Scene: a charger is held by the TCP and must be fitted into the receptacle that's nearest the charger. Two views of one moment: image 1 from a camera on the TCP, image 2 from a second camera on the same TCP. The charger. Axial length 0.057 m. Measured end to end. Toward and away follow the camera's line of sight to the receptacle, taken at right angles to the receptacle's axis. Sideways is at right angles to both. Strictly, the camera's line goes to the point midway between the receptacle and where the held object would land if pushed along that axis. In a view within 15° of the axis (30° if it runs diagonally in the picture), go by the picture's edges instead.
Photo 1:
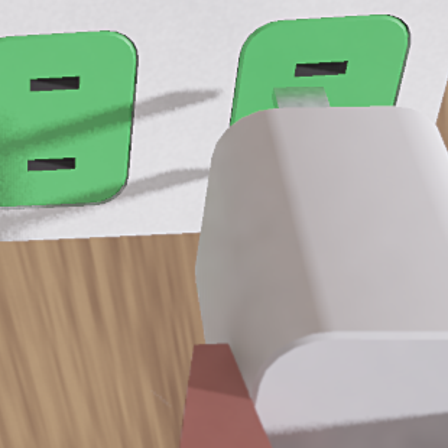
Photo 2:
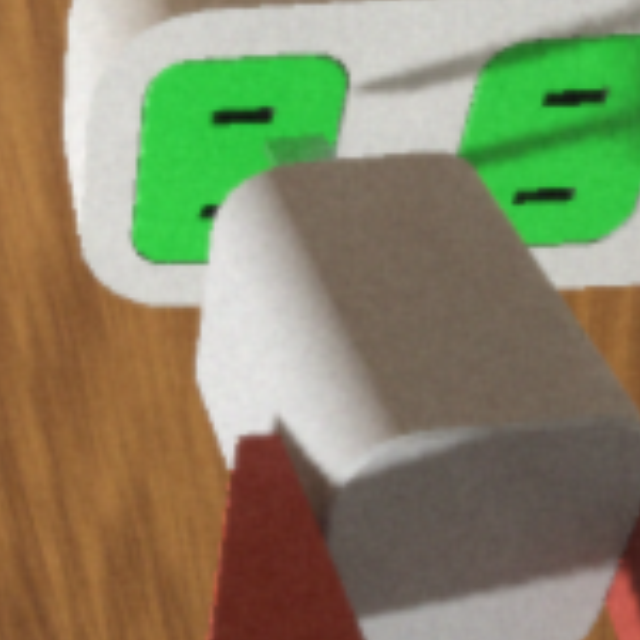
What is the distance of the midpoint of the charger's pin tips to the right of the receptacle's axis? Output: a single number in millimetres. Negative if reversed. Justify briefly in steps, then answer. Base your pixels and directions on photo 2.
Tip at (284, 191), receptacle at (235, 165)
Gap along the axis ≈ 5.2 mm
Pushed straight in, it lands at (275, 164)
Its miss has a component of 38.4 px to the right
Scale that way ≈ 9.4 px/mm
Offset = 38.4 / 9.4 = 4.1 mm
Answer: 4.1
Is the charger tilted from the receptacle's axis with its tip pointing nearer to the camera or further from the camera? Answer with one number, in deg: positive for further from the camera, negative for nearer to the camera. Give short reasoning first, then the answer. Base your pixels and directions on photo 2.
Tip at (284, 191)
50 mm back along its center line: (440, 505)
If it were straight, that would be at (393, 526)
The difference has a component of 5.9 px nearer to the camera
At about 7.44 px/mm, that's 5.9 / 7.44 = 0.8 mm
Its back end leans asin(0.8 / 50) = 1° that way, so its tip points further from the camera
Answer: 1
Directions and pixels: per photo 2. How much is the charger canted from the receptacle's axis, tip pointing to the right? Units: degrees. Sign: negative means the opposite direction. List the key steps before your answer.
Tip at (284, 191)
50 mm back along its center line: (440, 505)
If it were straight, that would be at (393, 526)
The difference has a component of 50.9 px to the right
At about 12.28 px/mm, that's 50.9 / 12.28 = 4.1 mm
Its back end leans asin(4.1 / 50) = 5° that way, so its tip points to the left
Answer: -5
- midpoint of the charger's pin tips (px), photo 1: (288, 131)
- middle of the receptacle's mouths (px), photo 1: (312, 111)
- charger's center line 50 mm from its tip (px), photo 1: (360, 396)
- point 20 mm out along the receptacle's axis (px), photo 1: (352, 192)
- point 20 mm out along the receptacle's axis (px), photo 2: (268, 276)
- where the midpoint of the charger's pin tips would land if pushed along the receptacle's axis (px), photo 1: (279, 112)
